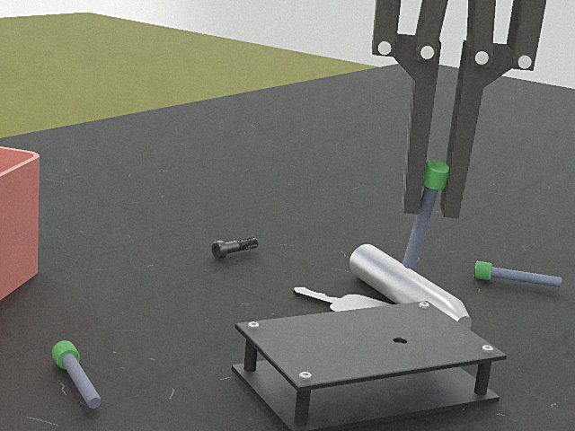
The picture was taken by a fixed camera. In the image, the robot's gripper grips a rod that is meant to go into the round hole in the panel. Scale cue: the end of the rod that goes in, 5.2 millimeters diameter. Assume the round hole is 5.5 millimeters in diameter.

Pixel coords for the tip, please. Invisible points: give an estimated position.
(408, 265)
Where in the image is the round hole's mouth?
(400, 340)
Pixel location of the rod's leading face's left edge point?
(403, 264)
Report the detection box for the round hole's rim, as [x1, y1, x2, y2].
[393, 337, 407, 343]
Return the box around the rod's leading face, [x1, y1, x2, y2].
[403, 262, 414, 268]
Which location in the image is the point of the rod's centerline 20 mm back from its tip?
(421, 222)
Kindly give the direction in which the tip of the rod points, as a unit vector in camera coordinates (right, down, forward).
[-0.19, 0.85, 0.48]
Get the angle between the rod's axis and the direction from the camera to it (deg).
60.0
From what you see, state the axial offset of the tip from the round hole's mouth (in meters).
0.0303
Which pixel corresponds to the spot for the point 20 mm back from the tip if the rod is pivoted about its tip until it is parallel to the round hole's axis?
(415, 217)
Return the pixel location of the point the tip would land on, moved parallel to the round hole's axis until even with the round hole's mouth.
(399, 336)
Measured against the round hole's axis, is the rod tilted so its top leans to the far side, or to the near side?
near side
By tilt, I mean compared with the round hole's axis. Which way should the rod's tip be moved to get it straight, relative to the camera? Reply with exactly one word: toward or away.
toward
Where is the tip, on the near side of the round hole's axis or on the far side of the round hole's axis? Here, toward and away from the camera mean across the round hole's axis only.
far side
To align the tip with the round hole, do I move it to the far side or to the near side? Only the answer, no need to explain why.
near side
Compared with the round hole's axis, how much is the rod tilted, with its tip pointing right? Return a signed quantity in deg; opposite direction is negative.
-7.5
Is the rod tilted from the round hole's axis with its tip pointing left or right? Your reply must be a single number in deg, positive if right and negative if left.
-7.5
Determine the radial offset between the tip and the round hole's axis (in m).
0.0038
